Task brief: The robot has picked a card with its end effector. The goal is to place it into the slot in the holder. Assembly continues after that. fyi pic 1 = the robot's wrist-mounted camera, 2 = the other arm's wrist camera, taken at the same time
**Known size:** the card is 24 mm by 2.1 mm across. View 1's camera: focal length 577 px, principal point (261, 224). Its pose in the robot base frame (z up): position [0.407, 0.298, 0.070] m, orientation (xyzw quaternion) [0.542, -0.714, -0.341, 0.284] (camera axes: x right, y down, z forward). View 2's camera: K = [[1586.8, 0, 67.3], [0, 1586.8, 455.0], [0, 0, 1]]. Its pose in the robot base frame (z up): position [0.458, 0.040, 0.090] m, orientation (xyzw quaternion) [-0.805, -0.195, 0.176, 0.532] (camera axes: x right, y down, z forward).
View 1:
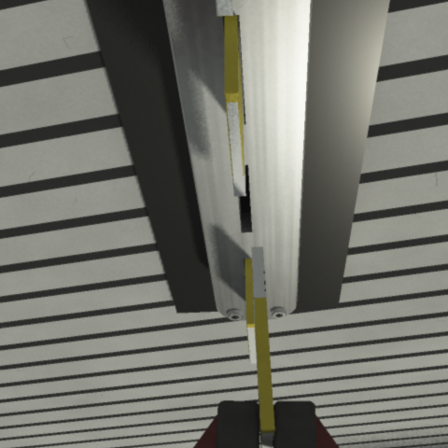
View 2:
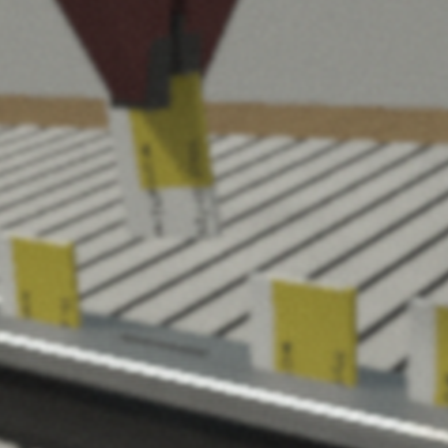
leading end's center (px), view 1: (257, 275)
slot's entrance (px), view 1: (244, 201)
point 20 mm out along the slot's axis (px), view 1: (246, 273)
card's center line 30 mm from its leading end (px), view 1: (266, 432)
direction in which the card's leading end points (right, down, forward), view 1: [-0.05, -0.86, 0.51]
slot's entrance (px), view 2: (162, 344)
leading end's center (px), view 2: (174, 236)
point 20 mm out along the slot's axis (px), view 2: (157, 253)
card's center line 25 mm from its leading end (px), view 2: (155, 113)
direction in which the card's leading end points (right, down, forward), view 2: [0.17, 0.94, 0.31]
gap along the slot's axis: 25.0 mm
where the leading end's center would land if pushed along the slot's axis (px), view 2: (180, 353)
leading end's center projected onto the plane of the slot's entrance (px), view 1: (254, 180)
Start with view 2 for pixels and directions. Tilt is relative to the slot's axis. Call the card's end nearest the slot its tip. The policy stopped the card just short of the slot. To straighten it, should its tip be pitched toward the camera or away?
Its tip should be pitched away from the camera.
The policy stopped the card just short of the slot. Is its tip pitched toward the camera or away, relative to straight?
Its tip is pitched toward the camera.
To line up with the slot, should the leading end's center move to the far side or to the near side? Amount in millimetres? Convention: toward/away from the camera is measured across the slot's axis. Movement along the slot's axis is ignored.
far side, 6.6 mm
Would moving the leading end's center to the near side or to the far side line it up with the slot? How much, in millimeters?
far side, 6.6 mm
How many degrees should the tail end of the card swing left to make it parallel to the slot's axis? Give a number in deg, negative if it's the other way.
-6
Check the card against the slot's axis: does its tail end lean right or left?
left
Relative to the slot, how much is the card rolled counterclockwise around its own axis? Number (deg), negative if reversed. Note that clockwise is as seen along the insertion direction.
-1
